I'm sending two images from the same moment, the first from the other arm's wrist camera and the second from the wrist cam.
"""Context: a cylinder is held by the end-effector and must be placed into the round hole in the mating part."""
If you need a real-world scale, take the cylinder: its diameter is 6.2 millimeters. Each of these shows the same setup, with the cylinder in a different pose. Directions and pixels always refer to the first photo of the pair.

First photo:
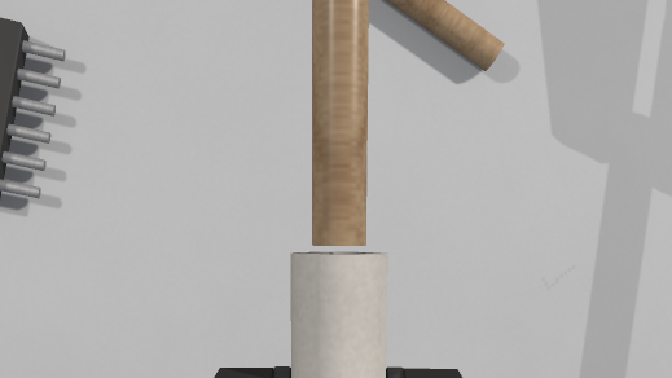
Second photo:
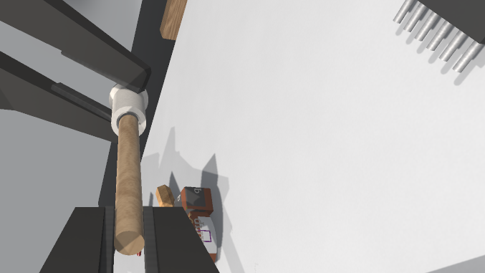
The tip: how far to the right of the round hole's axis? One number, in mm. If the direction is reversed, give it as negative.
0.0

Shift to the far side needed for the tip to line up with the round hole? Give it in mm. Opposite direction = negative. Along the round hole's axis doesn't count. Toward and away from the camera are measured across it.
0.0
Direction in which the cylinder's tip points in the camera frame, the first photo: [0.00, 0.98, 0.18]
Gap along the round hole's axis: 0.9 mm

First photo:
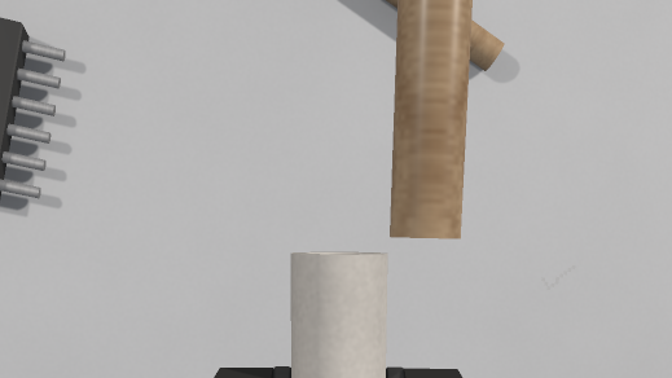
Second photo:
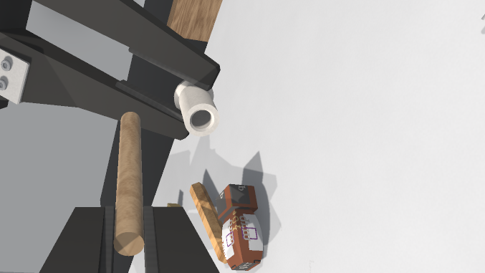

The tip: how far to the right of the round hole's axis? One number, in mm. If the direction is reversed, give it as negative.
8.5

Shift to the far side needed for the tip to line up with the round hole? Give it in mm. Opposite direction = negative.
21.3
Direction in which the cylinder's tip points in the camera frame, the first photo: [-0.02, 0.98, 0.18]
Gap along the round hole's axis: 2.0 mm

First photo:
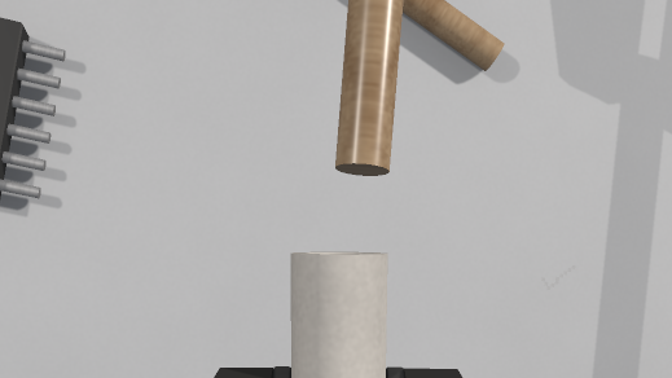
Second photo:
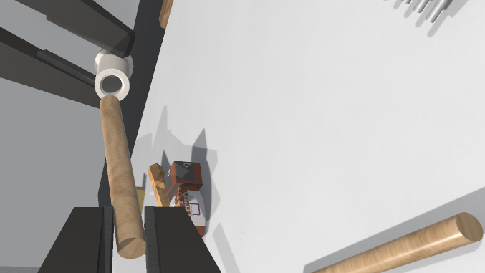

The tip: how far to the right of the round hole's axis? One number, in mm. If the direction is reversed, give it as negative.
2.6

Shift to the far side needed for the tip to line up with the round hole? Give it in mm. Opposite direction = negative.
-0.5
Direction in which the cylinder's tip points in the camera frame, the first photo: [-0.08, 1.00, 0.04]
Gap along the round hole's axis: 9.4 mm

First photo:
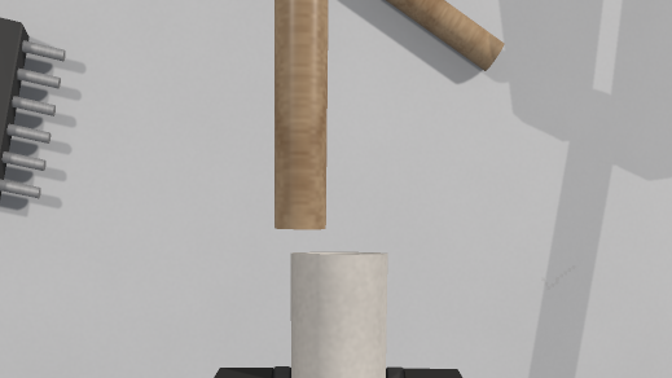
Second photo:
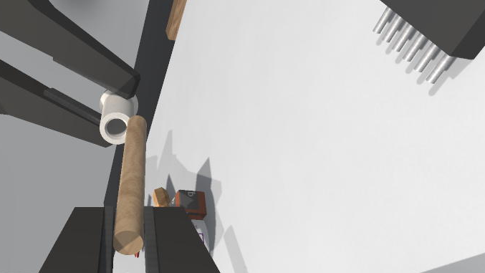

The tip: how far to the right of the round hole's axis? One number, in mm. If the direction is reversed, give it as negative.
-4.6

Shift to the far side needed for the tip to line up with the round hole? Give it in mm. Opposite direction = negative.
-5.4
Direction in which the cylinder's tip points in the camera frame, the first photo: [-0.01, 0.98, 0.21]
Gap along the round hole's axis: 2.8 mm
